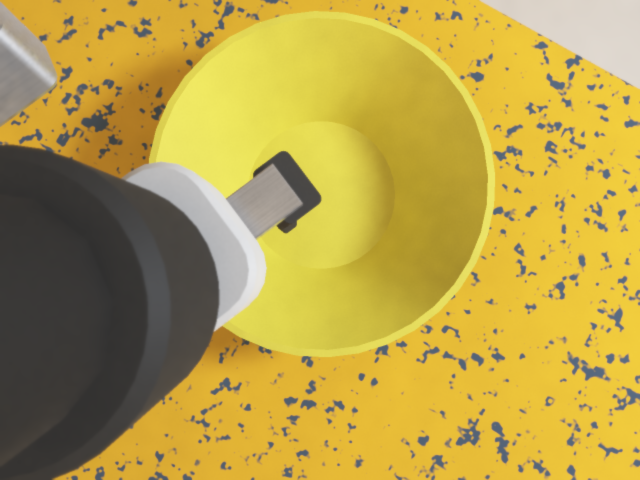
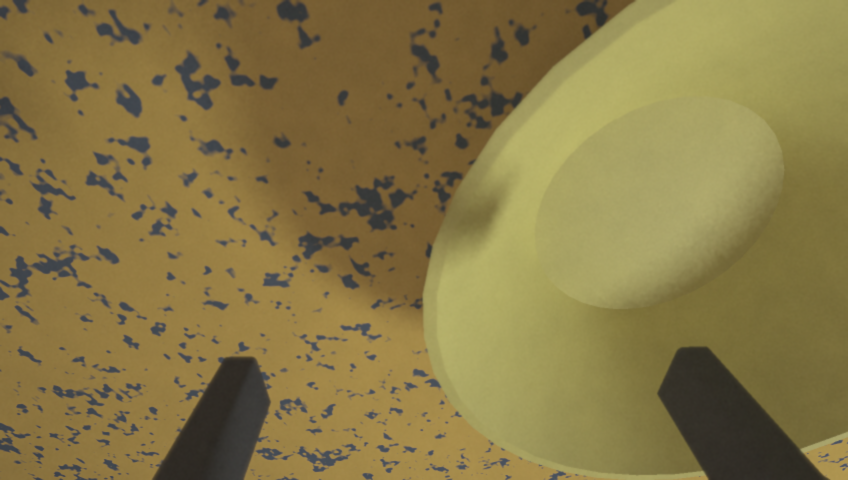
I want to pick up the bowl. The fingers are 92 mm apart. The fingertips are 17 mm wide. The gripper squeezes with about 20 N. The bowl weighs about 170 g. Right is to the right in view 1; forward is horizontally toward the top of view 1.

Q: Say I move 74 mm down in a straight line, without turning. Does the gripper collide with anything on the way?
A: Yes.
